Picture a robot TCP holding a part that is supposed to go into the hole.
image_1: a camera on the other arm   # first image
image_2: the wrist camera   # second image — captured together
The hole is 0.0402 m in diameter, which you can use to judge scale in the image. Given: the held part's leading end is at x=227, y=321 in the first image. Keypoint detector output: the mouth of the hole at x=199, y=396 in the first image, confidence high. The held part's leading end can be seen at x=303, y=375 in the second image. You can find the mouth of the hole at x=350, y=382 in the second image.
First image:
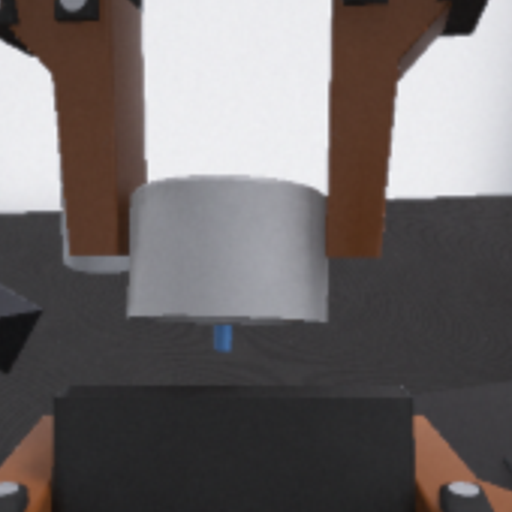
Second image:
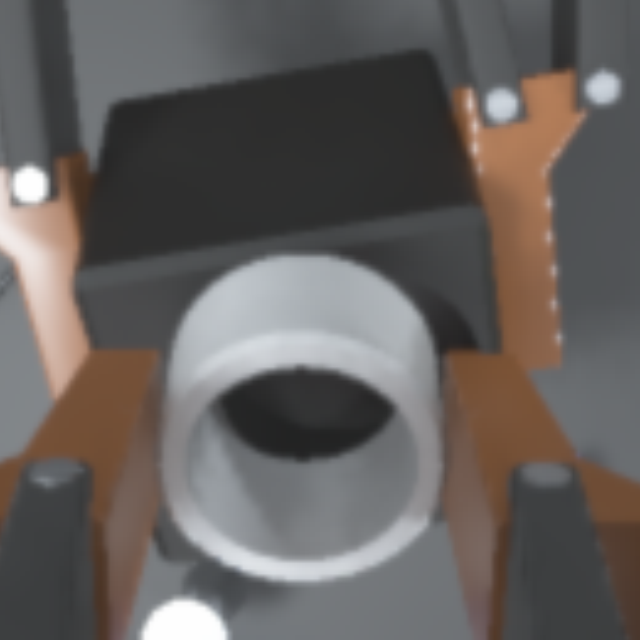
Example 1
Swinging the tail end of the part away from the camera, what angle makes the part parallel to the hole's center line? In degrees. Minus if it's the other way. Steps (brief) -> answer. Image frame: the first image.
Leading end at x=227, y=321
20 mm back along its center line: x=230, y=210
If it were straight, that would be at x=227, y=214
The difference has a component of 4.7 px nearer to the camera
At about 1.74 px/mm, that's 4.7 / 1.74 = 2.7 mm
Its tail end leans asin(2.7 / 20) = 8° that way, so its leading end points further from the camera
So: +8
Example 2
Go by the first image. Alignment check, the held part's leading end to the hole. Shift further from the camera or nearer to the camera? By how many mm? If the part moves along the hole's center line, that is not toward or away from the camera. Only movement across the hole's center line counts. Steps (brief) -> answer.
The first image: leading end at x=227, y=321, hole at x=199, y=396
The second image: leading end at x=303, y=375, hole at x=350, y=382
Let g be the gap along the axis, d the offset away from the first image's camera, and s the offset to the right in the first image
s ≈ 5.3 mm
In the first image it looks 13.9 mm out along the axis: 1.0 g - 0.08 d = 13.9
In the second image it looks -1.7 mm out along the axis: 0.61 g + 0.79 d + 0.06 s = -1.7
Solving: g = 12.9 mm, d = -12.5 mm
So: Further, 12.5 mm
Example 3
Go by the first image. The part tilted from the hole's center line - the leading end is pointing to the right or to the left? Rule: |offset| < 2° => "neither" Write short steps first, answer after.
Leading end at x=227, y=321
20 mm back along its center line: x=230, y=210
If it were straight, that would be at x=227, y=214
The difference has a component of 2.6 px to the right
At about 5.43 px/mm, that's 2.6 / 5.43 = 0.5 mm
Its tail end leans asin(0.5 / 20) = 1° that way, so its leading end points to the left
So: neither
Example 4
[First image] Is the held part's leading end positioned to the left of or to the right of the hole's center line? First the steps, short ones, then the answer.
Leading end at x=227, y=321, hole at x=199, y=396
Gap along the axis ≈ 13.0 mm
Pushed straight in, it lands at x=227, y=391
Its miss has a component of 28.0 px to the right
Scale that way ≈ 5.24 px/mm
Offset = 28.0 / 5.24 = 5.3 mm
So: Right
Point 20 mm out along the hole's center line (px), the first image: x=199, y=297
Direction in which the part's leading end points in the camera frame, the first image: [-0.03, 1.00, 0.06]
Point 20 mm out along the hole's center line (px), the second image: x=361, y=469
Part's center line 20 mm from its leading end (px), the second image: x=302, y=456
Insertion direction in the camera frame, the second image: [-0.06, -0.56, 0.83]
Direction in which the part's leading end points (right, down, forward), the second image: [-0.01, -0.45, 0.89]
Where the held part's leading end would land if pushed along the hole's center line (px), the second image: x=299, y=321
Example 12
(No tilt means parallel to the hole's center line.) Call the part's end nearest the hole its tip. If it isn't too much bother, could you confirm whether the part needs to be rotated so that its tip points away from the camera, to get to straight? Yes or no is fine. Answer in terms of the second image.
No
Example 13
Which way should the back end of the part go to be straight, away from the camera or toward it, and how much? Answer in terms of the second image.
Away from the camera, 8 degrees.
